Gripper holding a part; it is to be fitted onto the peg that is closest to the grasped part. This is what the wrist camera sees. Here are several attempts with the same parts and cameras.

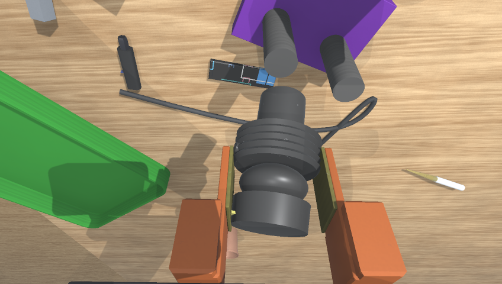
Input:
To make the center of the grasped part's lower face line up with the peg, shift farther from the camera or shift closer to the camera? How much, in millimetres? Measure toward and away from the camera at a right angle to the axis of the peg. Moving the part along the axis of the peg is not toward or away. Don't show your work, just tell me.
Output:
closer, 7.3 mm

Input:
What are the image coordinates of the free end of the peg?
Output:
(280,63)

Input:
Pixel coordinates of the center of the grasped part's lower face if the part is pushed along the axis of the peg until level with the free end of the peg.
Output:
(280,75)

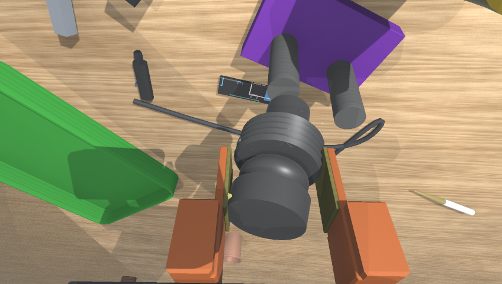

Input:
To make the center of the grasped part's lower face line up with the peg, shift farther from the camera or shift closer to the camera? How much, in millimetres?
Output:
closer, 3.9 mm

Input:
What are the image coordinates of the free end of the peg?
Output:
(283,91)

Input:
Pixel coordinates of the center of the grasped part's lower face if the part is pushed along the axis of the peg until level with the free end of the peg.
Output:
(288,97)

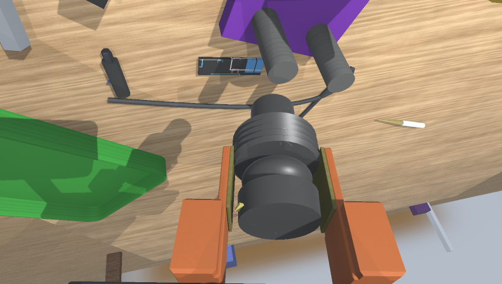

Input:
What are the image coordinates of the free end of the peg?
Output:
(283,73)

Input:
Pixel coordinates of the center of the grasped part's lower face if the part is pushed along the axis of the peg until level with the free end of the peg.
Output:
(262,77)

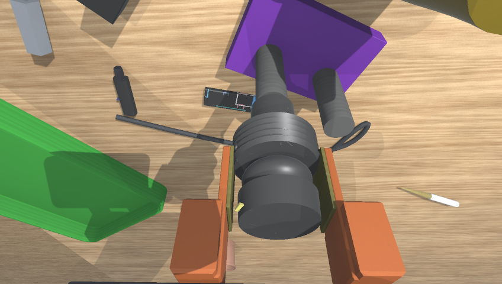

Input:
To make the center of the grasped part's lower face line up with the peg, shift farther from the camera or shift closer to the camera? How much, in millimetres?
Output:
0.0 mm

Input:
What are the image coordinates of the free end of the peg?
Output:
(271,104)

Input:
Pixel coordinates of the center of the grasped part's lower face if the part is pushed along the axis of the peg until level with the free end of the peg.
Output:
(271,104)

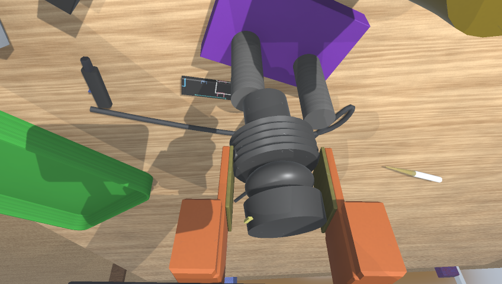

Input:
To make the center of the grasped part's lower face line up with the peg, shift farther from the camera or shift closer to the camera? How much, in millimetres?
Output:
closer, 1.1 mm

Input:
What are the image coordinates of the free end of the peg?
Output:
(248,100)

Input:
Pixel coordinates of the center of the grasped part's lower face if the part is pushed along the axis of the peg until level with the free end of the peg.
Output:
(264,100)

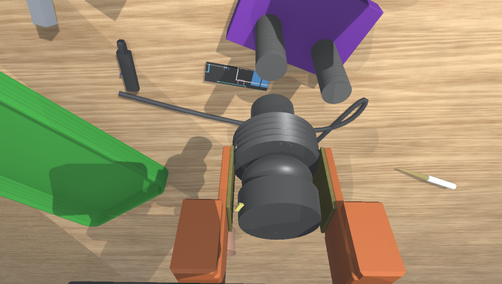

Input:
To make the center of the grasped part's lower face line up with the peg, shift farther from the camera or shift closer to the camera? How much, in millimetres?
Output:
closer, 10.1 mm

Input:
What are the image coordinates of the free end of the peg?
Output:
(271,67)

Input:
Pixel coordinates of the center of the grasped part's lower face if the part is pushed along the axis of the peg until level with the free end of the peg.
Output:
(270,83)

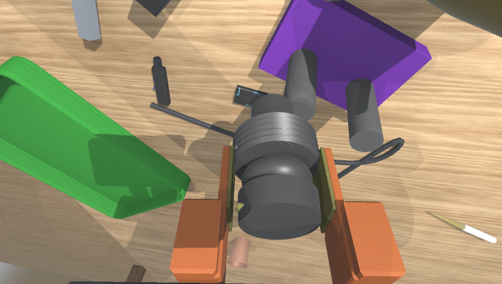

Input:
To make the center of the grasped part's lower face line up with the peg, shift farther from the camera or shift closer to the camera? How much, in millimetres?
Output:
farther, 0.4 mm

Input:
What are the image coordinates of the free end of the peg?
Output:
(298,110)

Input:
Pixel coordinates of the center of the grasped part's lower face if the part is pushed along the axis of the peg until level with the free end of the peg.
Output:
(272,106)

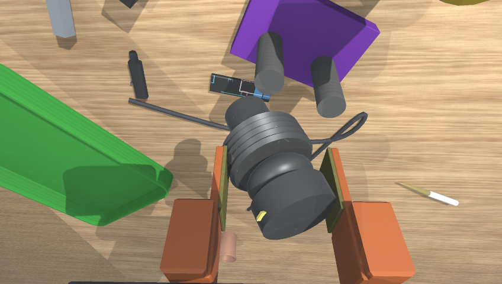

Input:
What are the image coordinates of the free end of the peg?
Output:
(269,82)

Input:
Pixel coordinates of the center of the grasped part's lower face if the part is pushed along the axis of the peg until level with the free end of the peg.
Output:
(248,81)
